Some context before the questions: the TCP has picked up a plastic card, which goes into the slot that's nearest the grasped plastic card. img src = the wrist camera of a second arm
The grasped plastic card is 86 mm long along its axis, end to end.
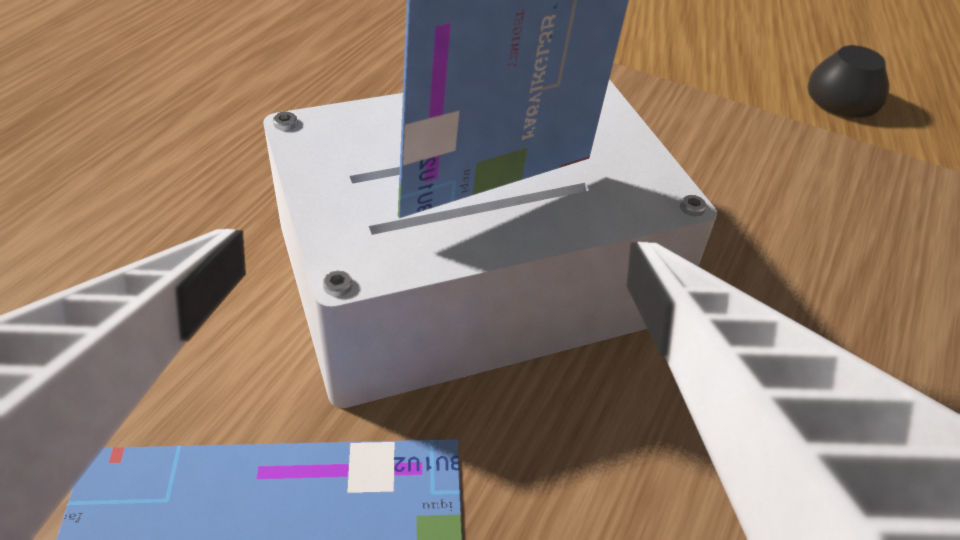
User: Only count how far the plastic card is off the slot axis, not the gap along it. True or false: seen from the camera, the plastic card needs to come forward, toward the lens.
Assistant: True
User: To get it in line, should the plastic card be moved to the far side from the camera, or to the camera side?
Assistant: To the camera side, 1.7 mm.
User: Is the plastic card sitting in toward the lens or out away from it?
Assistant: out
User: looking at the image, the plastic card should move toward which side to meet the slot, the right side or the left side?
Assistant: the left side
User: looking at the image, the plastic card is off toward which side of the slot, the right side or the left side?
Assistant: the right side
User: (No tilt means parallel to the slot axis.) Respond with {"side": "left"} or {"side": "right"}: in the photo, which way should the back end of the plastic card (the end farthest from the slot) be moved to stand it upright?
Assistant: {"side": "left"}
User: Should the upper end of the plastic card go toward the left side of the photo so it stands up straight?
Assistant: Yes
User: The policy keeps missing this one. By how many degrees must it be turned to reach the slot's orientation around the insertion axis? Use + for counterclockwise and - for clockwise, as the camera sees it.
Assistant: -12°
